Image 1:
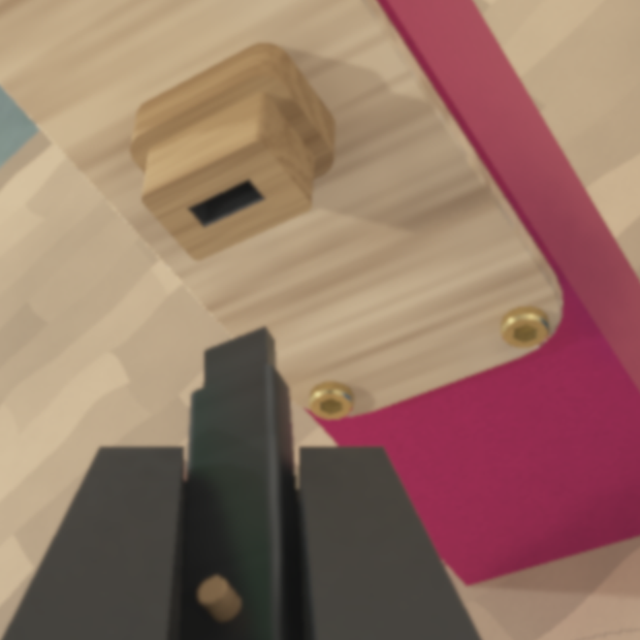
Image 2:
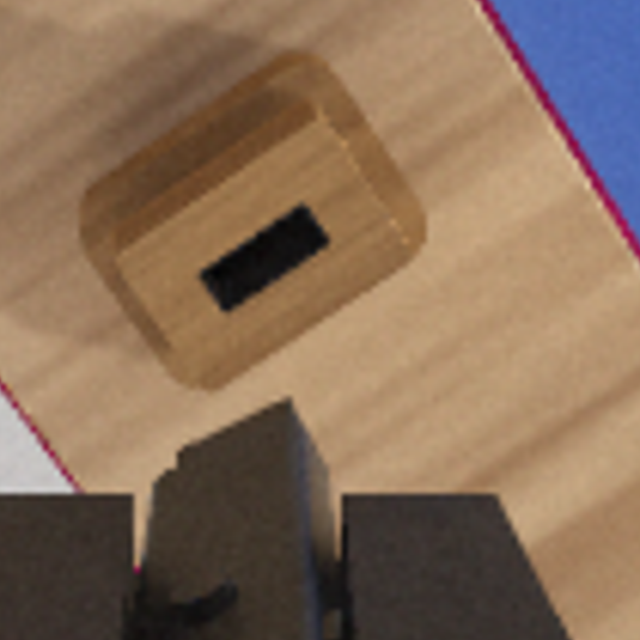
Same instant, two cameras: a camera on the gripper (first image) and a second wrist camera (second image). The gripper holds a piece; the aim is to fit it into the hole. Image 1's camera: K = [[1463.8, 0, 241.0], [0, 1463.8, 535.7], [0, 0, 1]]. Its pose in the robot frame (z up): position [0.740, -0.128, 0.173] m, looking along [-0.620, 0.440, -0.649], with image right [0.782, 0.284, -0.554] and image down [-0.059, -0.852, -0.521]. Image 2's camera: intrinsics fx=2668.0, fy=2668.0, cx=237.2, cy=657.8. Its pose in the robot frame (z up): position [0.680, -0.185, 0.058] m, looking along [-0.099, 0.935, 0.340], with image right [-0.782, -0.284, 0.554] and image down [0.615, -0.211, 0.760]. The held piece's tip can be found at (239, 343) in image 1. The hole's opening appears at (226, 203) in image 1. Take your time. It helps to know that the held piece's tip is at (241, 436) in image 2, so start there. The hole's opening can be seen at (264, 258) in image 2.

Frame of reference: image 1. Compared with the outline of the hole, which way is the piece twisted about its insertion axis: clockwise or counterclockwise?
It's twisted clockwise.

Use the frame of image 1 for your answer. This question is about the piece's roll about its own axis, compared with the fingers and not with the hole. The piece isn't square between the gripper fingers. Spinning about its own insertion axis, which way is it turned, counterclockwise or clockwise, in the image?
counterclockwise

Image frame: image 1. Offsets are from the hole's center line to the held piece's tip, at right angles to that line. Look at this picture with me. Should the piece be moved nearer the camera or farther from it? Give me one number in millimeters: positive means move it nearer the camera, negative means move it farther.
-4 mm

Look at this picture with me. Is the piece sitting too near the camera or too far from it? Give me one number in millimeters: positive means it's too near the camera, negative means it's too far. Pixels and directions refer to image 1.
+4 mm

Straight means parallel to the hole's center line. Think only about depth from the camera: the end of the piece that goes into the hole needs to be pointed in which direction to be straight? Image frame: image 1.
Toward the camera

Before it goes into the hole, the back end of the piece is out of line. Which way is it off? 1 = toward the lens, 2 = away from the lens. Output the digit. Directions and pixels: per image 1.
1

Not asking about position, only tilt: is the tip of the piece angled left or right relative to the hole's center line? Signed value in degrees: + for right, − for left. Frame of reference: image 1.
-4

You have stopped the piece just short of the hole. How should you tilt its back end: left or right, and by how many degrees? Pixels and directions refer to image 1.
Left, 4°

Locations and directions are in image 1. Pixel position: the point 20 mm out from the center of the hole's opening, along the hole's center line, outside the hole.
(209, 347)

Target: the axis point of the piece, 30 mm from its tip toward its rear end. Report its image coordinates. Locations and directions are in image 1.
(242, 607)

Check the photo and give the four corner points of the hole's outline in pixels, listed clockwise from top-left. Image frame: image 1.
(189, 208), (248, 180), (262, 198), (204, 225)

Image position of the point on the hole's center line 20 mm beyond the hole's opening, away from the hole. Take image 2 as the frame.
(294, 345)

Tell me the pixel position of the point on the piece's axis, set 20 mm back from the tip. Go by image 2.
(238, 597)

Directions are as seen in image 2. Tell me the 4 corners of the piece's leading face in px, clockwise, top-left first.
(178, 448), (289, 394), (304, 424), (194, 477)

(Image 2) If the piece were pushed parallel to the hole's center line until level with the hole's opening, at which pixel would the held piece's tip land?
(213, 324)

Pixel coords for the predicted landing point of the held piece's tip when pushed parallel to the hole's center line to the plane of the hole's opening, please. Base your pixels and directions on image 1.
(255, 174)
